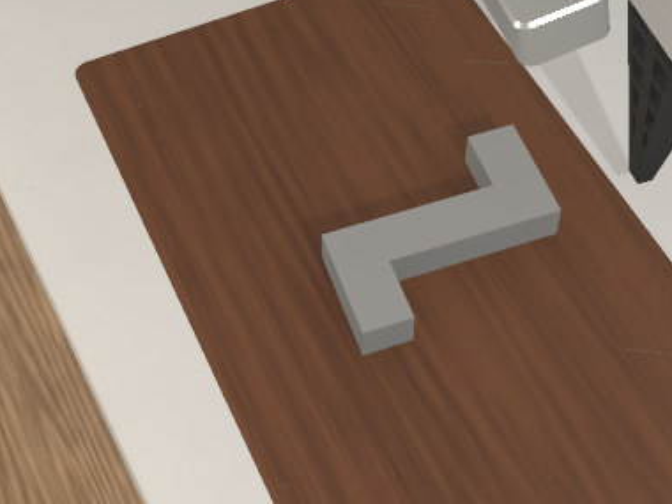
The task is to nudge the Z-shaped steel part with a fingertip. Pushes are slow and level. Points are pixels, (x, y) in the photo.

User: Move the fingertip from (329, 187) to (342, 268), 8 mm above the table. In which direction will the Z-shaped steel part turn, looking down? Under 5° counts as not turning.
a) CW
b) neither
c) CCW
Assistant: c
